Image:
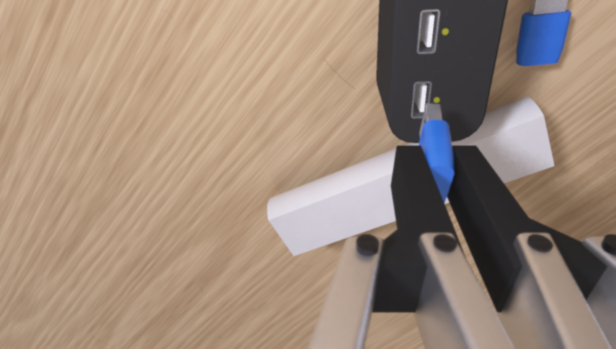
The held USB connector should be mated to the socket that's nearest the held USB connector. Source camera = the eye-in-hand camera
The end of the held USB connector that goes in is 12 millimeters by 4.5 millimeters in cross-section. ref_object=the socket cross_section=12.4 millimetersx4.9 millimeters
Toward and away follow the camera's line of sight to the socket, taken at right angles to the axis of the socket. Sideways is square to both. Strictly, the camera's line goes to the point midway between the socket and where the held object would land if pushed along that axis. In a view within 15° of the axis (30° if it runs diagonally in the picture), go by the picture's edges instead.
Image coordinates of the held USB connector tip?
[429, 118]
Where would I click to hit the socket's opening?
[421, 100]
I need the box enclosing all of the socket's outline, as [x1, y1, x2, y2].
[412, 82, 430, 116]
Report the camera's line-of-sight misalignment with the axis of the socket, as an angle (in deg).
27°
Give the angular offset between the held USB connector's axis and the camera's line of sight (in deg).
36°
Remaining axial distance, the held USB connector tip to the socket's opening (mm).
10.5 mm
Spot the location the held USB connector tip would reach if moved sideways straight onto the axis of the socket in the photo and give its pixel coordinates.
[427, 113]
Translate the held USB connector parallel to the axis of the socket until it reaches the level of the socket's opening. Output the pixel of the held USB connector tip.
[423, 105]
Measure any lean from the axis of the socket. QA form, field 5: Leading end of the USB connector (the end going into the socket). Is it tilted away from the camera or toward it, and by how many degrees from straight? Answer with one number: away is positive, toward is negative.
-5°
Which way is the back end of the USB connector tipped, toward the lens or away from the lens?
Away from the lens
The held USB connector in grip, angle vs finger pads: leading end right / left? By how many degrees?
Right, 9°
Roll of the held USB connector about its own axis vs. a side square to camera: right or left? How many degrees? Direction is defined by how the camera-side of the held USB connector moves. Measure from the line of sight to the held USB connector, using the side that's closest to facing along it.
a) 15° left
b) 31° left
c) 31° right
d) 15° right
d
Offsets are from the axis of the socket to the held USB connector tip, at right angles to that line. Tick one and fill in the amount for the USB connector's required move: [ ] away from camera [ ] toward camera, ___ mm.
Toward camera, 2.1 mm
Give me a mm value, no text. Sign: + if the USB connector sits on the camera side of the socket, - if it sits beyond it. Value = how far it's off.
-2.1
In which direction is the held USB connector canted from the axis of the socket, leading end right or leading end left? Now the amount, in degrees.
Right, 11°
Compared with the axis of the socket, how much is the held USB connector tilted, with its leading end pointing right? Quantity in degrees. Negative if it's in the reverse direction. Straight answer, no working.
11
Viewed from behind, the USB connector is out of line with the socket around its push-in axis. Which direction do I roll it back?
Counterclockwise
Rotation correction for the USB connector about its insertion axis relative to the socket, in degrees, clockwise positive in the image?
-3
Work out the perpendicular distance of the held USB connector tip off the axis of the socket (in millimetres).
2.1 mm
